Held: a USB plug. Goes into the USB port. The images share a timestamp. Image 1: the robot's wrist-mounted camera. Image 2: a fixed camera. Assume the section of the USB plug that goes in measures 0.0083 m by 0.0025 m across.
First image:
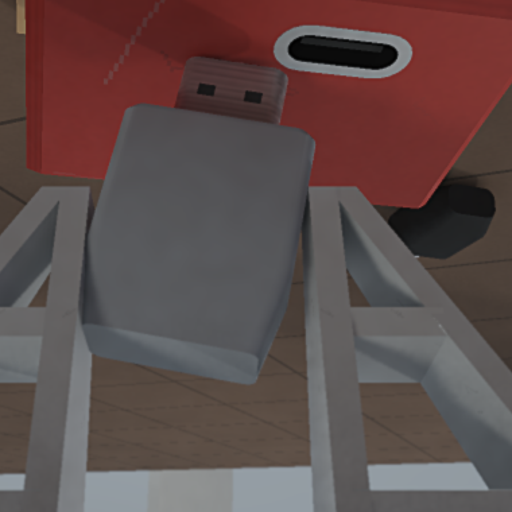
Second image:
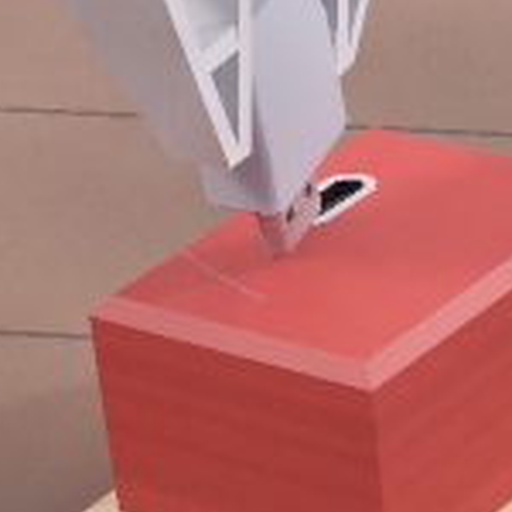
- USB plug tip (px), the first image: [237, 70]
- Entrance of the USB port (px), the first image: [343, 52]
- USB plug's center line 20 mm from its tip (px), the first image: [184, 293]
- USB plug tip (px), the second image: [293, 231]
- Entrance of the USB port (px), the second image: [327, 199]
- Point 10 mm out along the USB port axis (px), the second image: [316, 94]
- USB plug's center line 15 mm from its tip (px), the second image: [262, 87]
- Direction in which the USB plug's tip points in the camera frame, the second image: [0.16, 0.69, 0.70]
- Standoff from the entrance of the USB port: 0.9 mm
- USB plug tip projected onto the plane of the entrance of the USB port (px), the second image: [294, 241]
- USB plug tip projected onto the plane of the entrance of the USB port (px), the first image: [237, 61]
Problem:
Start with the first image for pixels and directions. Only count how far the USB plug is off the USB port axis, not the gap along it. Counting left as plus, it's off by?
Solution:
8.4 mm
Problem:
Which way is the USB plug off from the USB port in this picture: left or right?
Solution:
left
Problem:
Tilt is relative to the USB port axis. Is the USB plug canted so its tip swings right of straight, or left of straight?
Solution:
Right
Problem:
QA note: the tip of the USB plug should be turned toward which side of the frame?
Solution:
Left
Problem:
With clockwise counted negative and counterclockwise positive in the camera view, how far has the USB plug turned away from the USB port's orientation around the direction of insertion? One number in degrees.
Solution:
+10°
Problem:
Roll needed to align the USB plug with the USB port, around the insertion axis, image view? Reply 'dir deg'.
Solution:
cw 10
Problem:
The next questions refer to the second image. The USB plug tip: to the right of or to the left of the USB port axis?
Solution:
Left
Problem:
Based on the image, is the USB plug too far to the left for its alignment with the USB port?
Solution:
Yes
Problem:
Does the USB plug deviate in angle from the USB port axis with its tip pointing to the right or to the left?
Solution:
Right
